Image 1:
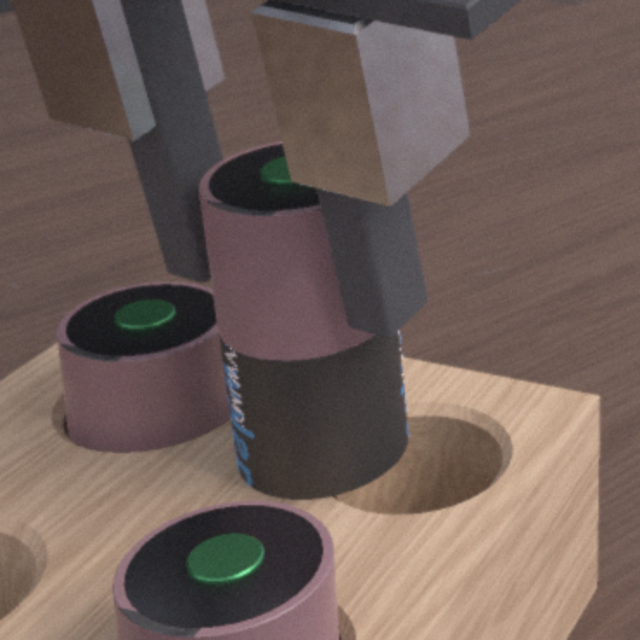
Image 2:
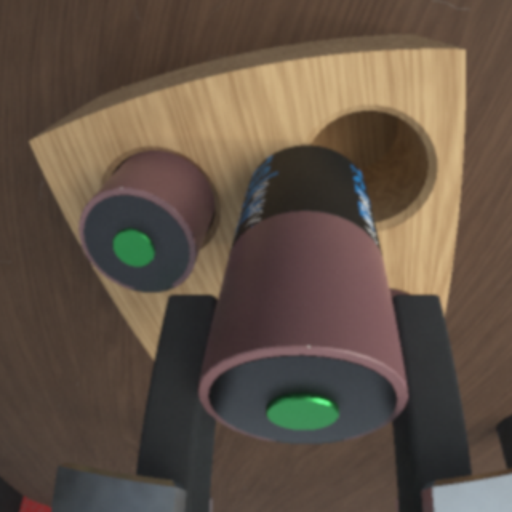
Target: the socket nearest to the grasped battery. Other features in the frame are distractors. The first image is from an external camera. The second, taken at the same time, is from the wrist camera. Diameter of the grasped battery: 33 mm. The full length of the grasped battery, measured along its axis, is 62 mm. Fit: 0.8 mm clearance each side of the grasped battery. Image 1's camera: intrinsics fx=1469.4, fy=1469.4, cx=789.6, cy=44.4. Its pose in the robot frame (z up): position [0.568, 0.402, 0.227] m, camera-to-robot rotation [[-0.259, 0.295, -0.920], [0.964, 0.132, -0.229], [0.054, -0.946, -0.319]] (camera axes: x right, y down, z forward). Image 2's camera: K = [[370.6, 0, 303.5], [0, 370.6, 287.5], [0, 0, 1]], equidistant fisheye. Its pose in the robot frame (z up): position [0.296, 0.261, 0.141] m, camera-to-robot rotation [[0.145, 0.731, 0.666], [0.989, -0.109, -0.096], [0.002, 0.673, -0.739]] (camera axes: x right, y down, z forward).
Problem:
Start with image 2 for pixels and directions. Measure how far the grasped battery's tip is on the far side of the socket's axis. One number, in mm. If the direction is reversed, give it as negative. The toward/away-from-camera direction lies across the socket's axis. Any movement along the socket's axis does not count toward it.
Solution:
4.2

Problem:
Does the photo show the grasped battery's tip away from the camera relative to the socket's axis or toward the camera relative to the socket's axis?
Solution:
Away

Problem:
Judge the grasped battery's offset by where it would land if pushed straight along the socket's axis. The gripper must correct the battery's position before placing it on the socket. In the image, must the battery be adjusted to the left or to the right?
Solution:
To the right

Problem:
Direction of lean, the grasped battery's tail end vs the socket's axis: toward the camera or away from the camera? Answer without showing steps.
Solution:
Away

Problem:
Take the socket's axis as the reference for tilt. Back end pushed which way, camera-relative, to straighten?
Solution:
Toward the camera.

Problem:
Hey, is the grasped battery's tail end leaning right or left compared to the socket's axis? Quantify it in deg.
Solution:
Left, 2°
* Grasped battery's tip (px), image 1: (324, 448)
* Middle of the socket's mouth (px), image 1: (415, 455)
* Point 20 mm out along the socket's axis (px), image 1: (412, 368)
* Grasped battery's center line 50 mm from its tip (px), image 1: (299, 226)
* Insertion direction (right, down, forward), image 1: [-0.05, 0.95, 0.32]
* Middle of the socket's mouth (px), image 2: (368, 173)
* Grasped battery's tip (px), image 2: (307, 199)
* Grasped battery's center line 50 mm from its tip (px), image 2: (303, 352)
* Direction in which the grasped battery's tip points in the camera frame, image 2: [0.02, -0.71, 0.71]
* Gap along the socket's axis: 0.9 mm
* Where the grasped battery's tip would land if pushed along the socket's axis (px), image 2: (307, 198)
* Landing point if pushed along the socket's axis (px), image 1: (324, 452)

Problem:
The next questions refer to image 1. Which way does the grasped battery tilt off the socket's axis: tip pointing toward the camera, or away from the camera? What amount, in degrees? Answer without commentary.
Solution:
Away, 1°

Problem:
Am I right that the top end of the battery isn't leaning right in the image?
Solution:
Yes

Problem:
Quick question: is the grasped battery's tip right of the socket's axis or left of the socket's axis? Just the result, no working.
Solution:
Left

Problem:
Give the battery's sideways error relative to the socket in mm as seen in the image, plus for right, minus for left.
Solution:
-17.5 mm
